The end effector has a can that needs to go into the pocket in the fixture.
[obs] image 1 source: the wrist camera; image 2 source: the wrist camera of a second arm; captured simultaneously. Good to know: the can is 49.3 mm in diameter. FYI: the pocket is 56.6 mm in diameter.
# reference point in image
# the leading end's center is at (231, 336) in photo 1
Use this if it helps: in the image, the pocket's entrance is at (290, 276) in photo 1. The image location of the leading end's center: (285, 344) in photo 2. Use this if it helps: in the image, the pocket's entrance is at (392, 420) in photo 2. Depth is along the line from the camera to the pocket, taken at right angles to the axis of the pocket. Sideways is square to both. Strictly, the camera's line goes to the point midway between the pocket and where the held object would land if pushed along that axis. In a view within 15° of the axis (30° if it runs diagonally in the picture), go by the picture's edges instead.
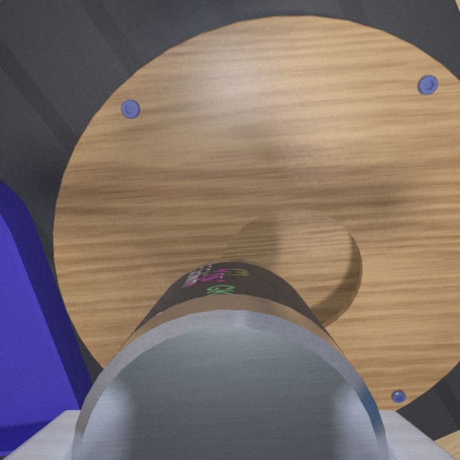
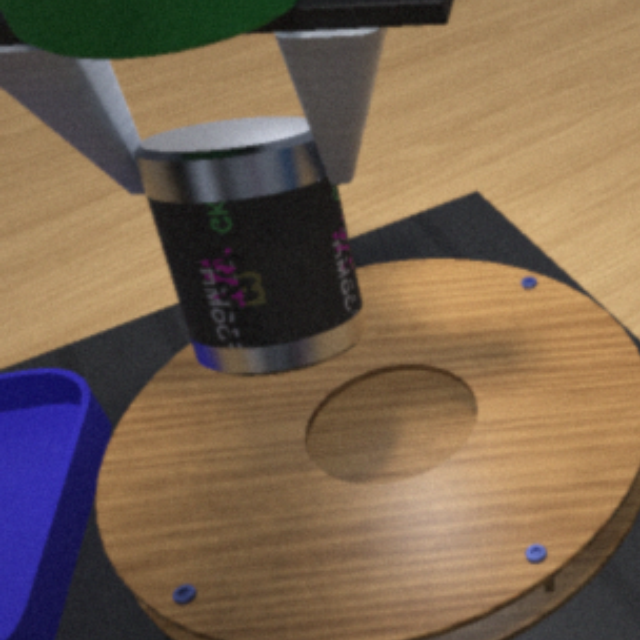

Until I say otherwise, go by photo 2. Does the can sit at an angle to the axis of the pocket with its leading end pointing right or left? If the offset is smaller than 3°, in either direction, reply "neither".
Left
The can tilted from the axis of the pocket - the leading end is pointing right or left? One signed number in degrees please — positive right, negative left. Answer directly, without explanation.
-6
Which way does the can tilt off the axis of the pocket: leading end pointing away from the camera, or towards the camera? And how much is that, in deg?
Towards, 16°
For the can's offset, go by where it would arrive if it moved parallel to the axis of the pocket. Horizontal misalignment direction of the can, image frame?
left
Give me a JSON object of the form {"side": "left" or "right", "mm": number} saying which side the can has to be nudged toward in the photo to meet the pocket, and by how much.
{"side": "right", "mm": 22.4}
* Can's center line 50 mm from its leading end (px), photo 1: (230, 426)
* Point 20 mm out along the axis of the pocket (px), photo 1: (299, 303)
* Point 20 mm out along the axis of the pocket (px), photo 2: (377, 376)
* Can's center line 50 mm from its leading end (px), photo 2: (242, 180)
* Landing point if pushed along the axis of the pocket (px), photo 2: (319, 428)
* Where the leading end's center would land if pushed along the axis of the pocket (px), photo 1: (231, 281)
